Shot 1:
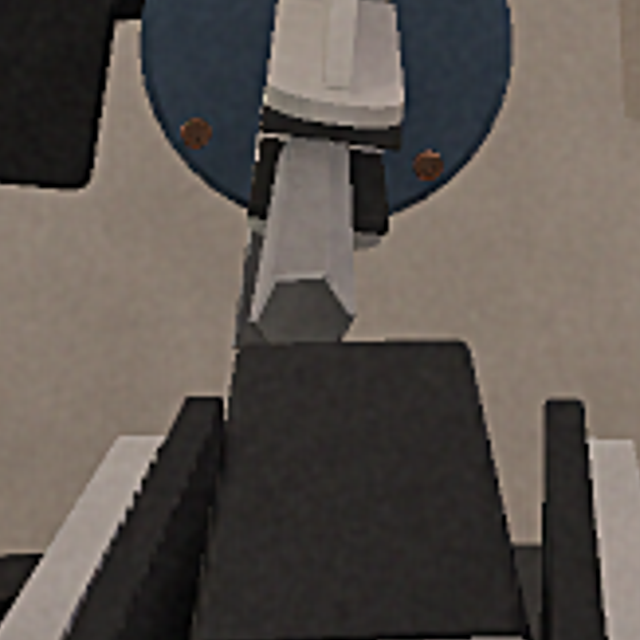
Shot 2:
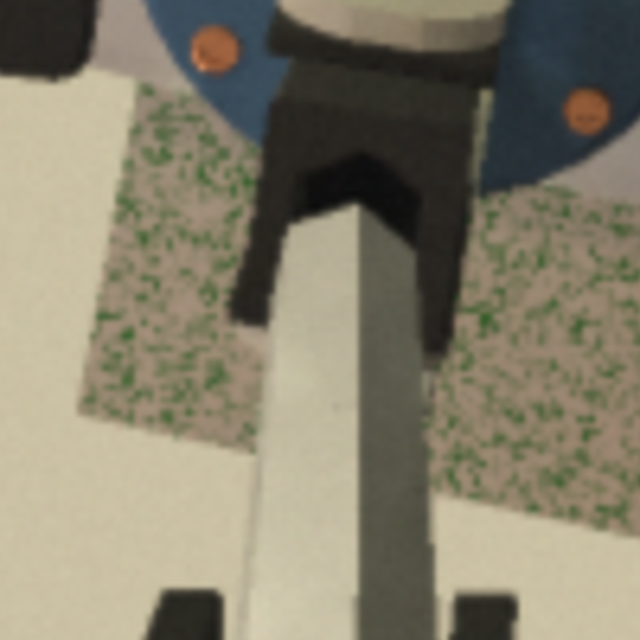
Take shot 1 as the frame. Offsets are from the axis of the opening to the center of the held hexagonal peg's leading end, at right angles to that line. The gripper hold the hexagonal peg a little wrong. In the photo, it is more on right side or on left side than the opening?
Left side
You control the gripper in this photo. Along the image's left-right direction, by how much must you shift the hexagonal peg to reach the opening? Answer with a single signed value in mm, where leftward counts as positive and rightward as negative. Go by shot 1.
-3.9 mm
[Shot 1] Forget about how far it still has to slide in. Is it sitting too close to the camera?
No
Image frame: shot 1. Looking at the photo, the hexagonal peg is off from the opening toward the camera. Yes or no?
No
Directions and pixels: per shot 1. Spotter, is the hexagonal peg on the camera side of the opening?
No
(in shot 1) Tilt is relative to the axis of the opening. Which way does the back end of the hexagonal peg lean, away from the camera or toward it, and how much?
Away from the camera, 3.5 degrees.
